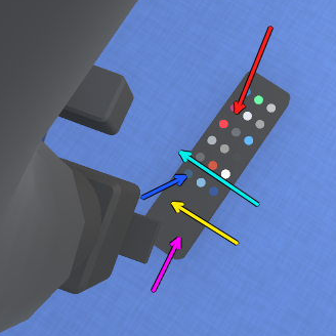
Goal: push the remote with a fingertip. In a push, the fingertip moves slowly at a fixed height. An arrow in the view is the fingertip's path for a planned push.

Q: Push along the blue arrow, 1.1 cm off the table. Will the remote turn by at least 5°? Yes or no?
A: Yes
